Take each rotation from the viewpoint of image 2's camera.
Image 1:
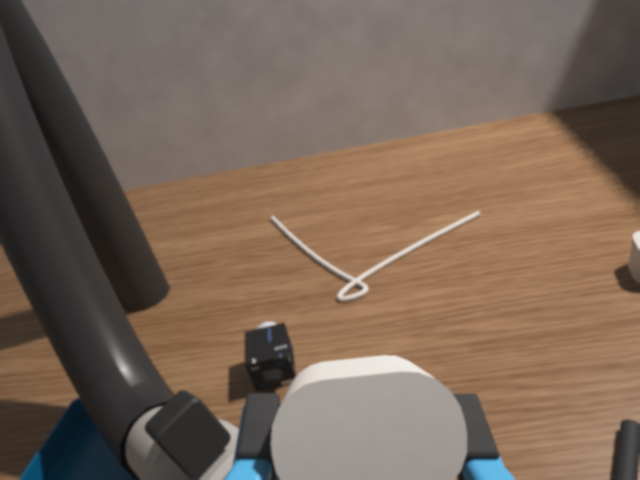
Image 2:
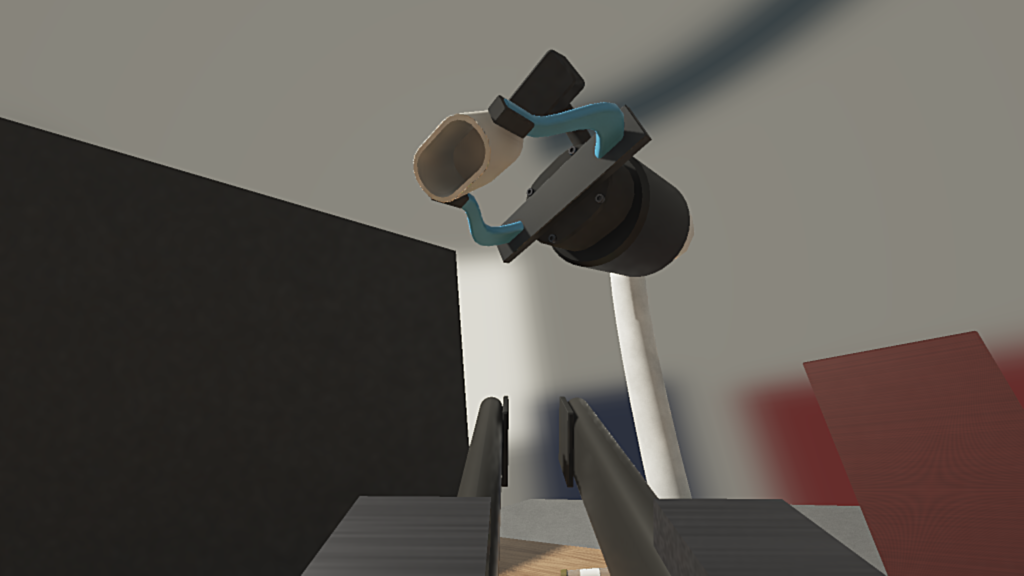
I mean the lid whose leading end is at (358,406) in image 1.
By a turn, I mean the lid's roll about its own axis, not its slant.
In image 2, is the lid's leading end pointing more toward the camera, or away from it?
toward

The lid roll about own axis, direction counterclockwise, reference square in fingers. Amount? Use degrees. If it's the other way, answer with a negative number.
-6

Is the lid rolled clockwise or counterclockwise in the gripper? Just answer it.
clockwise
